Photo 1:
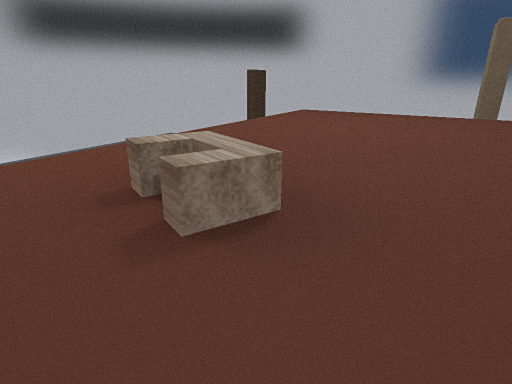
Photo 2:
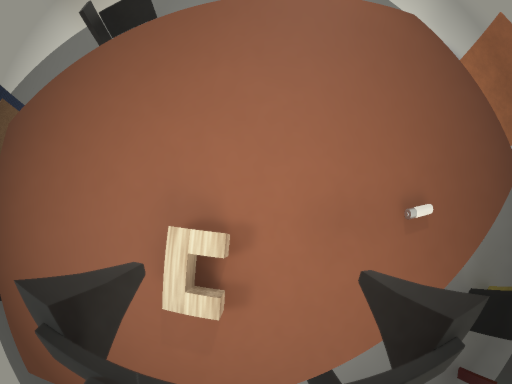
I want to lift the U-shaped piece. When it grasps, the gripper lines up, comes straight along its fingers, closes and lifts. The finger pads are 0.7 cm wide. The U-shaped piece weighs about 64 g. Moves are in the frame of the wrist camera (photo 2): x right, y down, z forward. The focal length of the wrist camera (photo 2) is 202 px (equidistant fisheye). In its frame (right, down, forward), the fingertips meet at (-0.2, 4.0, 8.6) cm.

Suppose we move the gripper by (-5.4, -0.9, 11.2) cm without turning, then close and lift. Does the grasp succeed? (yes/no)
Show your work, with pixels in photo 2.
Open fingertips: (154, 219) and (253, 225)
Their height above the table: 1.1 cm
Way in: clear.
The fingers overlap it by 2.4 cm from their tips.
Width at the pads: 5.6 cm
Once gripped, the pads press on it head-on.
Weight: about 64 g
Center of mass: (192, 271)
The pads can hold that.
Answer: yes

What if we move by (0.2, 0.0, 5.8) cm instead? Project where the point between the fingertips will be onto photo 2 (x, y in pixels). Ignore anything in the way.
(255, 247)

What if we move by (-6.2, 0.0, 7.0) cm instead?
(179, 240)

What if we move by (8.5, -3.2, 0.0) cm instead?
(410, 208)

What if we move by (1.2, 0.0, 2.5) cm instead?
(274, 262)

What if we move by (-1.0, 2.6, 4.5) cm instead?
(238, 286)

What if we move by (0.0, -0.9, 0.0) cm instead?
(251, 263)

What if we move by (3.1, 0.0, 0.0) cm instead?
(318, 277)

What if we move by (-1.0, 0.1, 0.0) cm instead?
(230, 282)
